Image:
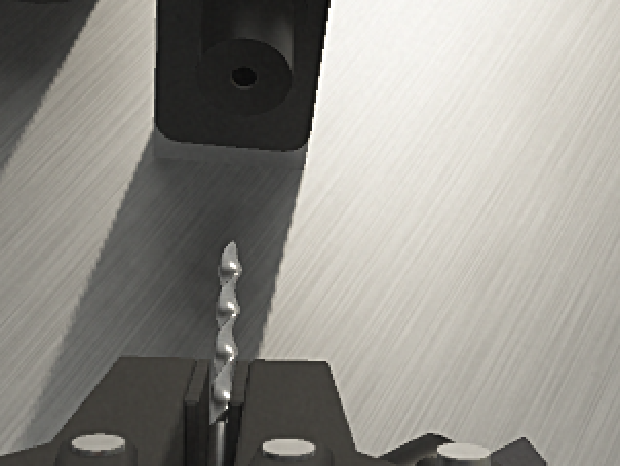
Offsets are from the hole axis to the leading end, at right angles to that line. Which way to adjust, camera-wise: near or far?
Near.
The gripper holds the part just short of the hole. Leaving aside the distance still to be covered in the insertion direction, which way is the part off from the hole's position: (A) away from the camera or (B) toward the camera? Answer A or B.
A
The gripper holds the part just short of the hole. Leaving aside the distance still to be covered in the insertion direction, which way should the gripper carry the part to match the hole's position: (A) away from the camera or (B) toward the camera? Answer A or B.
B
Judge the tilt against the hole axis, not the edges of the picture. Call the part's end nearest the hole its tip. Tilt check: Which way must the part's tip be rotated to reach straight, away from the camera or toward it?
The tip must be rotated 6° toward the camera.
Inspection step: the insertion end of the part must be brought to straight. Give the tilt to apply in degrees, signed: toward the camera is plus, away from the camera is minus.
6°
